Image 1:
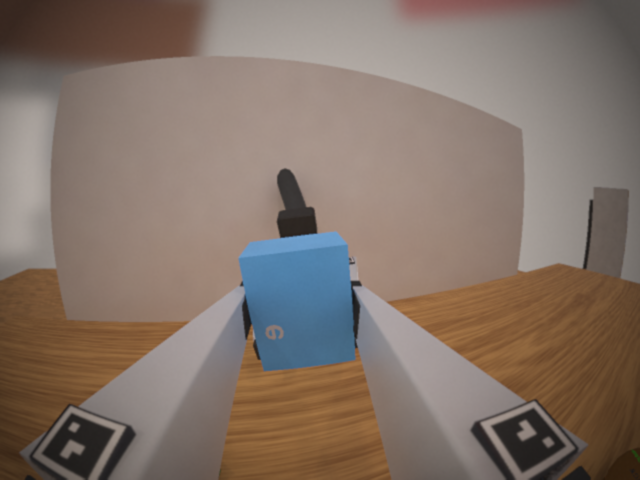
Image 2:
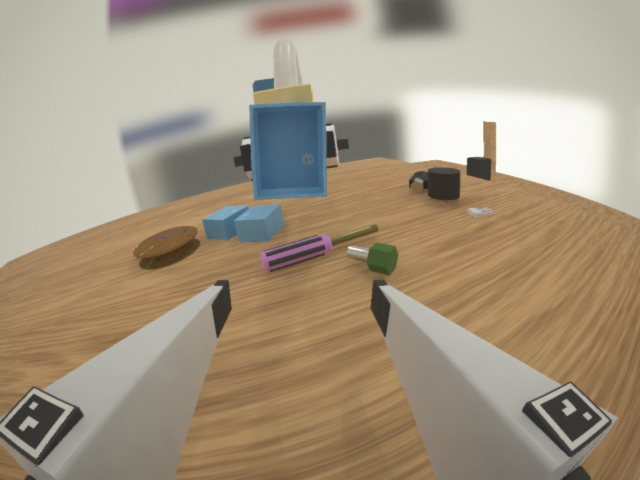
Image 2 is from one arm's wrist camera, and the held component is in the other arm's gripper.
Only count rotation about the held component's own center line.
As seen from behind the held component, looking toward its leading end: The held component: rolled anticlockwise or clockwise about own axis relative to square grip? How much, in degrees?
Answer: 7° anticlockwise
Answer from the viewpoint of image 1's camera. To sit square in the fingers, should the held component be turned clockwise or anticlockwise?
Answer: clockwise
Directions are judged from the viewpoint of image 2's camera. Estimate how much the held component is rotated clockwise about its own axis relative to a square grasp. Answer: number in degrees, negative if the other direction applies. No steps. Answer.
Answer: +7
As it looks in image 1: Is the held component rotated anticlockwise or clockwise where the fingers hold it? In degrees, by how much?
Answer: 7° anticlockwise
